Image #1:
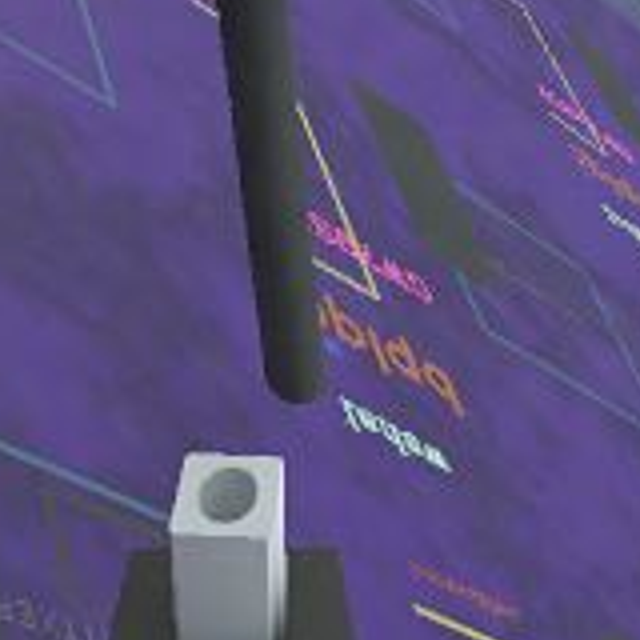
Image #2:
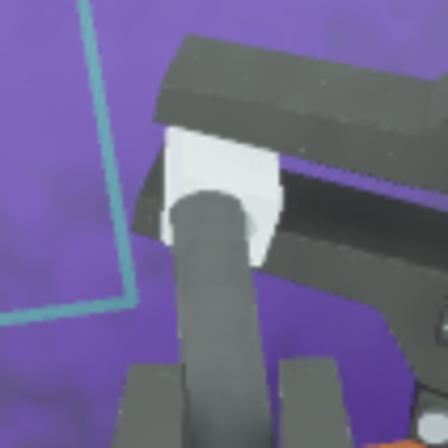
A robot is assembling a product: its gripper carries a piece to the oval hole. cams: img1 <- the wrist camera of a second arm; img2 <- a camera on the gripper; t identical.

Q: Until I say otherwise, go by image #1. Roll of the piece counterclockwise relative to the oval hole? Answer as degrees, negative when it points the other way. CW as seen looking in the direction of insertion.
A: 19
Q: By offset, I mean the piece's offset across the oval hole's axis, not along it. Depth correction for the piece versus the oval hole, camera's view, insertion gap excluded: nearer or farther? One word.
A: nearer
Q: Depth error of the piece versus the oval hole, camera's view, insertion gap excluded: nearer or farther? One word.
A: farther
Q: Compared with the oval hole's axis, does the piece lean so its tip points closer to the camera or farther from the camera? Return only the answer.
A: Farther
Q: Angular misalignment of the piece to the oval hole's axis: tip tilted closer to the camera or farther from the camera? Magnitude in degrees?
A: 4° farther
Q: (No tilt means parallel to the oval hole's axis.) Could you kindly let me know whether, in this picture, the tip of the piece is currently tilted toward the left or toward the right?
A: The tip is tilted toward the right.
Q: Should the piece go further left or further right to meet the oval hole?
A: left
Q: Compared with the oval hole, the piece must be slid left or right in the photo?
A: Left
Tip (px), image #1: (295, 376)
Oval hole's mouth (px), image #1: (227, 494)
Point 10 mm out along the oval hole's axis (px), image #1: (224, 402)
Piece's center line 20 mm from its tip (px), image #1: (272, 180)
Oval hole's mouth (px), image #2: (221, 222)
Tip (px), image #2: (206, 210)
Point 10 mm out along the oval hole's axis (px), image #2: (222, 261)
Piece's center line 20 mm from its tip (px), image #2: (216, 309)
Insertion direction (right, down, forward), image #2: [-0.04, -0.50, 0.87]
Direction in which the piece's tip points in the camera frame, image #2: [-0.08, -0.58, 0.81]
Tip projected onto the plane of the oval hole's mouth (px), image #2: (206, 170)
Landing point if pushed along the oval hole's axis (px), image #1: (296, 473)
